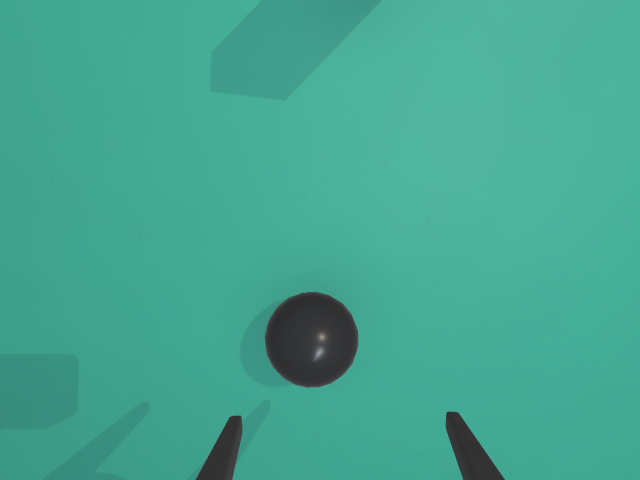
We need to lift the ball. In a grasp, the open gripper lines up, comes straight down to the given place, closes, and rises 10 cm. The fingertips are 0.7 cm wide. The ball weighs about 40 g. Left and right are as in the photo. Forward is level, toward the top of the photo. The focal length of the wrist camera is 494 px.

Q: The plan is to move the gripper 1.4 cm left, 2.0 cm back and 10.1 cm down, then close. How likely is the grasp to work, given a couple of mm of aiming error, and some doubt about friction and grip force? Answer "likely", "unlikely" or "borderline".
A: likely

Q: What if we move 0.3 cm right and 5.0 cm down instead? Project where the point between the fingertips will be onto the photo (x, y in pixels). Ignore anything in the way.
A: (346, 340)

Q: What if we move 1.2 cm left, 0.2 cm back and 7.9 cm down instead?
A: (311, 313)
